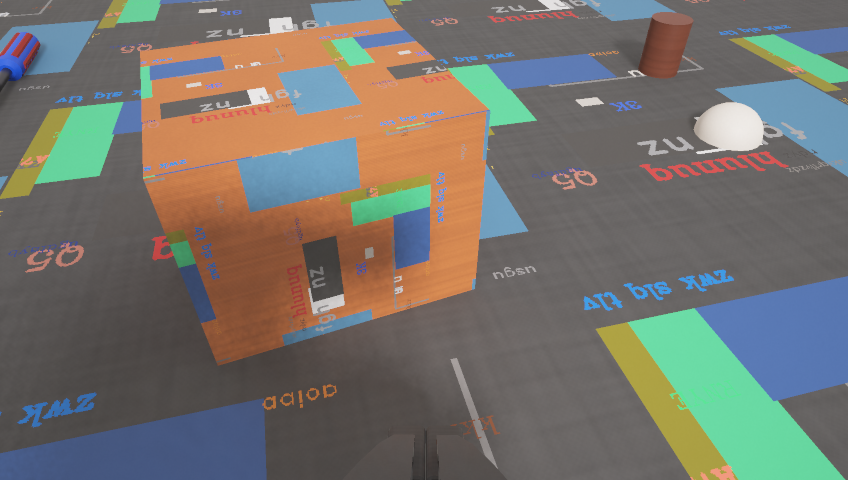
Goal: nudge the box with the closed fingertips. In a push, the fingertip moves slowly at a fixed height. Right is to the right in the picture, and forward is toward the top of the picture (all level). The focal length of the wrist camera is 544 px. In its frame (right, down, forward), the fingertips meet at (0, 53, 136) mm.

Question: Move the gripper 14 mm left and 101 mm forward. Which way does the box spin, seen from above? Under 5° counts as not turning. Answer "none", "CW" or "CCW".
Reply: CCW

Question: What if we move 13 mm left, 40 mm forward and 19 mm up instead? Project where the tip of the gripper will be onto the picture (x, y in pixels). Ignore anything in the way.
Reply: (380, 285)

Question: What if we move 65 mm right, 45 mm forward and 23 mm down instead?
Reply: (615, 361)
